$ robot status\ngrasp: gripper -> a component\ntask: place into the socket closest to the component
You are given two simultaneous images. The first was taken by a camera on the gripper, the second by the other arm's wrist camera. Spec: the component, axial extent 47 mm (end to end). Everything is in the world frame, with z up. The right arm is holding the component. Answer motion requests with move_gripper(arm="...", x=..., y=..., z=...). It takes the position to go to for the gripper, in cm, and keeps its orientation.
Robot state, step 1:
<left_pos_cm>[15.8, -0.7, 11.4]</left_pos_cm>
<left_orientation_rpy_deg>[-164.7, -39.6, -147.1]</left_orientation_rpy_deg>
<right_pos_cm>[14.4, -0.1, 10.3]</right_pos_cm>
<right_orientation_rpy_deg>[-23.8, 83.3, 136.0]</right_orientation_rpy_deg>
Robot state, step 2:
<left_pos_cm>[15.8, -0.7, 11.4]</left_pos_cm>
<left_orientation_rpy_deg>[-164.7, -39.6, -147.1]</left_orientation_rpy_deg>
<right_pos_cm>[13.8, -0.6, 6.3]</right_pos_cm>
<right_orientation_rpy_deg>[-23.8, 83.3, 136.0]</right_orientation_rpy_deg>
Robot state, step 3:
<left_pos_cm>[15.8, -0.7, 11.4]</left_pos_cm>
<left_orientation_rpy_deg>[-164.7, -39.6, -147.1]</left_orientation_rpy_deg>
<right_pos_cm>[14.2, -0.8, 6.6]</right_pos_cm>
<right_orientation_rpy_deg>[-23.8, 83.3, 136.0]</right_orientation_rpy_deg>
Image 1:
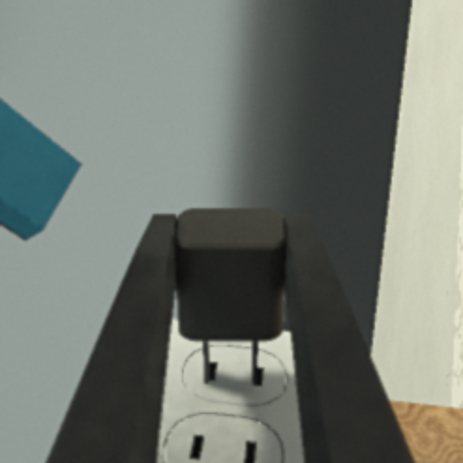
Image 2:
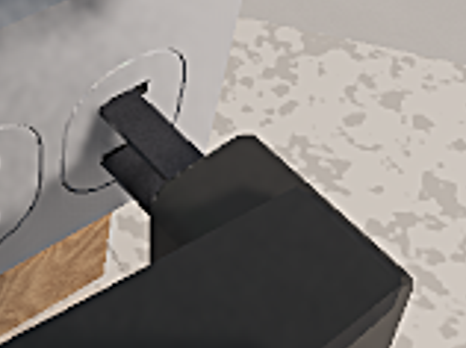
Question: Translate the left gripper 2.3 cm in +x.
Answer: move_gripper(arm="left", x=18.1, y=-0.7, z=11.4)
